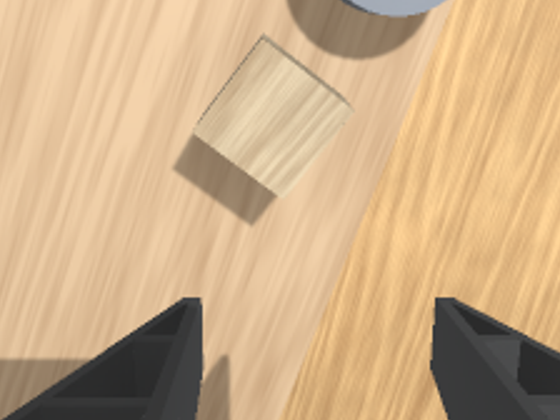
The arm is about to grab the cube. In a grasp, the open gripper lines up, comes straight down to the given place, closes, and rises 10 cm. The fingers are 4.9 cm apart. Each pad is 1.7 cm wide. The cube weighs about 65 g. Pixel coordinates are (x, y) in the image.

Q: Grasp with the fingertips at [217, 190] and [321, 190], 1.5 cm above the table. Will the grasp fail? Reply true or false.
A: true
